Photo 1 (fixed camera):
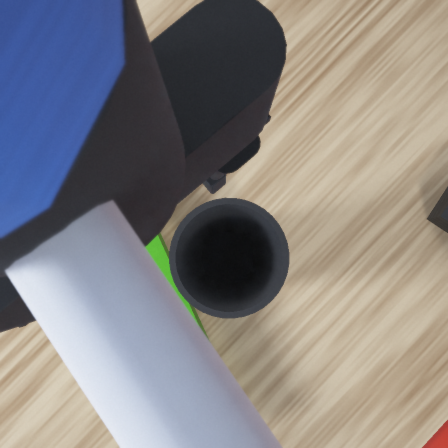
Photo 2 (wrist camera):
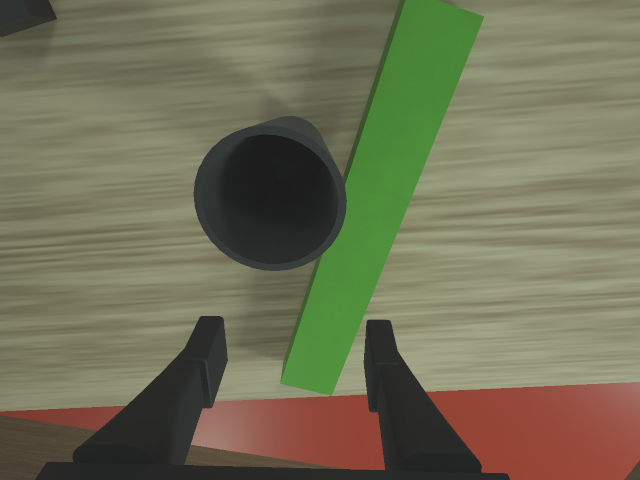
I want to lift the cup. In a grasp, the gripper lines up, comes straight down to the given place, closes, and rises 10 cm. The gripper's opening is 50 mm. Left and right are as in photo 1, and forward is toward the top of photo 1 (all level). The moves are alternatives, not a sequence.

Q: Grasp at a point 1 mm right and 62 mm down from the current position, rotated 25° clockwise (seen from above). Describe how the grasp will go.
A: A finger hits the cup on the way in.

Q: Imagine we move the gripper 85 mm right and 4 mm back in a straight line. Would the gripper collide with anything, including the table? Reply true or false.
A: false

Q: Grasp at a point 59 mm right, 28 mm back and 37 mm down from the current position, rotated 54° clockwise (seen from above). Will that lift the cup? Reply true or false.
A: false

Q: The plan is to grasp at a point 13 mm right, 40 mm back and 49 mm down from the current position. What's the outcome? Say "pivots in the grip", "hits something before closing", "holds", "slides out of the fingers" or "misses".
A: holds

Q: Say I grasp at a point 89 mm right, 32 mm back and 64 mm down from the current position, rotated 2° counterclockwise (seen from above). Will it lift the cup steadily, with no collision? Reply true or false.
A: false

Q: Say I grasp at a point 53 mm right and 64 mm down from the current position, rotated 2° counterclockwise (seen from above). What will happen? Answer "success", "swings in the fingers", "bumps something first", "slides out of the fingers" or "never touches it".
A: success

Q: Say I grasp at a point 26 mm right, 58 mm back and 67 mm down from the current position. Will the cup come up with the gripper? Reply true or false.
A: false

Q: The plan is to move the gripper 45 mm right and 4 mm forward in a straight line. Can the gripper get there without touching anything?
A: Yes.
